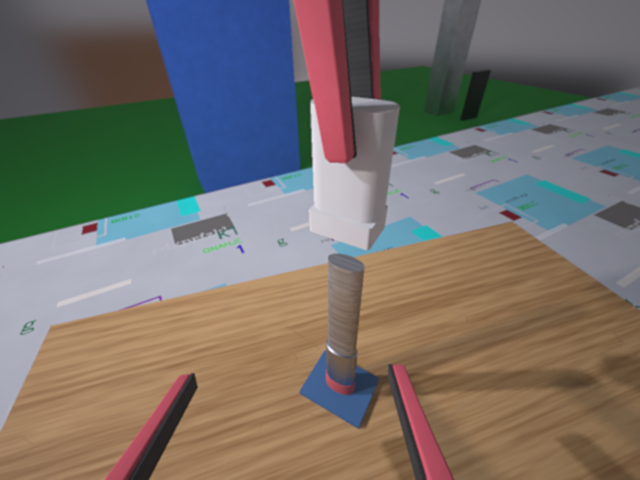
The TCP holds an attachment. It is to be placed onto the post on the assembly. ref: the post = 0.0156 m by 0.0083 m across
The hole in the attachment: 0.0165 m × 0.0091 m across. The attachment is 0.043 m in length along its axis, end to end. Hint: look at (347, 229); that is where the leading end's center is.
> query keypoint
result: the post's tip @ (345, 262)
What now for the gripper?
It's lined up and straight, so slide it straight on.

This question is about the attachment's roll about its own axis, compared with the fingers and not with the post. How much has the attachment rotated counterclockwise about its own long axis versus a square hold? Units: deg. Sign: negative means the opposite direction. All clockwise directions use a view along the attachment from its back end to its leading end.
0
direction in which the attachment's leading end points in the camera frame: [0.02, 0.78, 0.62]
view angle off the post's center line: 47°

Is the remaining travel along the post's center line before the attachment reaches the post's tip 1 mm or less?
no
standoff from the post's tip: 16.1 mm
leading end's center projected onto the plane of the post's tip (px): (345, 262)
